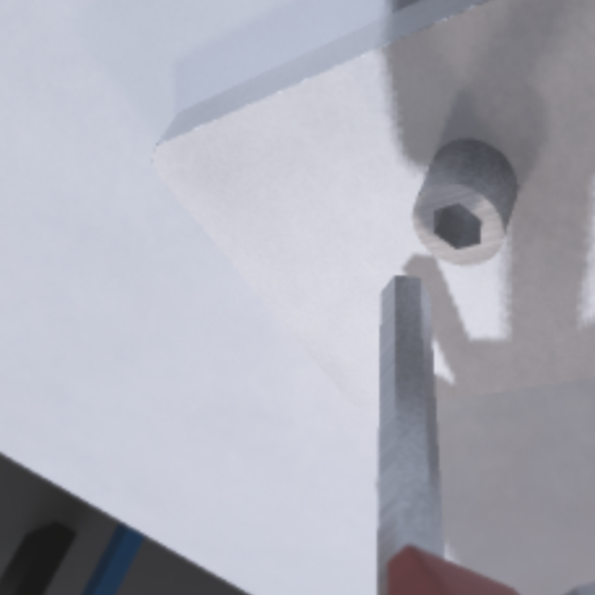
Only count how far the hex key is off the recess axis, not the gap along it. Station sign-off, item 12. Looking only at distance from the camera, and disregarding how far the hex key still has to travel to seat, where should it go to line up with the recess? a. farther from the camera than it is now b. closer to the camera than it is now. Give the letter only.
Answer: b
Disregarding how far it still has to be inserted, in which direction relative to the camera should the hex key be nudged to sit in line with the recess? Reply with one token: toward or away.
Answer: toward
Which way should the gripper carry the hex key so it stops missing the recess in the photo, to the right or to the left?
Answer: It should carry it to the right.
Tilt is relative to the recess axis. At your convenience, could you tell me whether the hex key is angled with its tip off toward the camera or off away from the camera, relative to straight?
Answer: Away
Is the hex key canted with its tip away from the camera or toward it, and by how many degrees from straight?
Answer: Tip away from the camera, 14.8°
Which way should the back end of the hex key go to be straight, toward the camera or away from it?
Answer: Away from the camera, by 14.8°.
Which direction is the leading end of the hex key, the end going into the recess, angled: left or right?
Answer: left
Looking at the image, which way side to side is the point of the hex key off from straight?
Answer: Left
